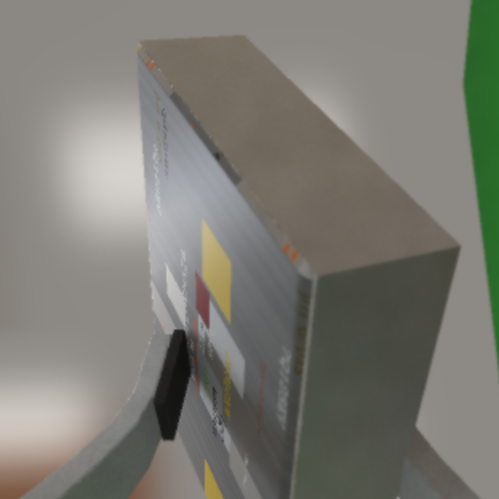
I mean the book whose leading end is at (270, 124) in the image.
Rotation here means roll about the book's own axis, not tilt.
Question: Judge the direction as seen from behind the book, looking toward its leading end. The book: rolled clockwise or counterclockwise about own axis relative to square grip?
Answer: Clockwise
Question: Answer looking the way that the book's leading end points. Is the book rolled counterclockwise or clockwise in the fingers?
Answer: Clockwise
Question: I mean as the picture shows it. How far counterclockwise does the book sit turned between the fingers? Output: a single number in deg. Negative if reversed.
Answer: 28
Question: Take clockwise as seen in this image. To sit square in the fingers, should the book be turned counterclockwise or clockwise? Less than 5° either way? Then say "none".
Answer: Clockwise
